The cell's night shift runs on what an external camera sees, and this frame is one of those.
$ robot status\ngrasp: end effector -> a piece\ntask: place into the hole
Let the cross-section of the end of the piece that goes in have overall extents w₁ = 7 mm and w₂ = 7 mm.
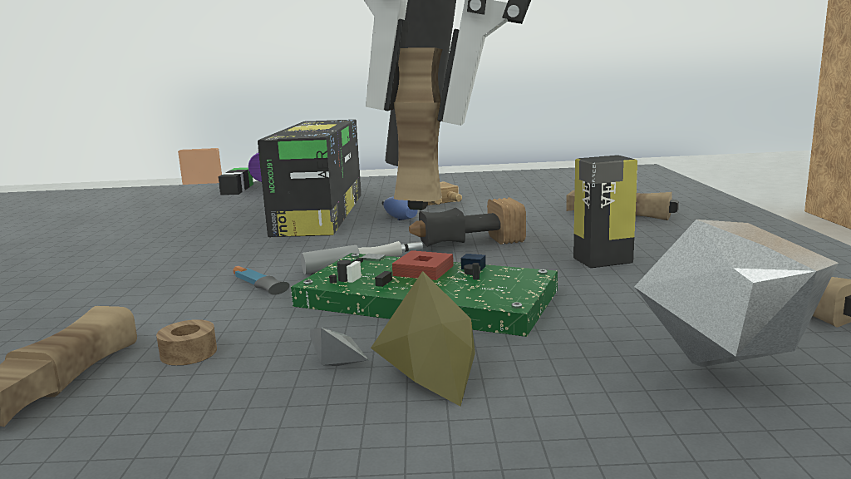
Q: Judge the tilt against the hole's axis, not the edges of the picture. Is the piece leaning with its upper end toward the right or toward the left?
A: Its upper end is leaning toward the right.
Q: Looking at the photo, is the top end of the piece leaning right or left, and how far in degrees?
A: Right, 3°
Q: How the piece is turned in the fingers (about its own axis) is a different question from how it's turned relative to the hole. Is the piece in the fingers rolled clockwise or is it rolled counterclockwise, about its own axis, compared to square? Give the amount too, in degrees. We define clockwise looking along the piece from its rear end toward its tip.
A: Hard to tell from this view: probably between 15° clockwise and 15° counterclockwise. A closer look or another angle would help.
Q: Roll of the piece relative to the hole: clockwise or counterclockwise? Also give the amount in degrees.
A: Can't tell exactly from this view: probably between 7° clockwise and 23° counterclockwise. I'd look again from closer, or from another side.
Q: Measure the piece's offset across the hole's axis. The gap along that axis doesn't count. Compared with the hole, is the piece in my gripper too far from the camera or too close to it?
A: It's too close to the camera.
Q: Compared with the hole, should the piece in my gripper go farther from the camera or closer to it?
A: It should go farther from the camera.
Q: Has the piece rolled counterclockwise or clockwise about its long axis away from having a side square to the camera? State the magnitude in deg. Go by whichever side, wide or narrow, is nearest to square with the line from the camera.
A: Unclear from this view: somewhere between 35° clockwise and 5° clockwise. A closer look or another angle would help.
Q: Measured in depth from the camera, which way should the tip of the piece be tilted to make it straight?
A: Away from the camera
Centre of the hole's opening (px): [423, 258]
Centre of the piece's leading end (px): [417, 208]
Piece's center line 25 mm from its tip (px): [418, 152]
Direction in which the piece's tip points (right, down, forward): [-0.01, 0.98, 0.21]
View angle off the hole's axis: 73°
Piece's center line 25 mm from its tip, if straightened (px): [415, 152]
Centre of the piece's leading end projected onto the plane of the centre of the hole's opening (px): [420, 260]
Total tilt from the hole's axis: 4°
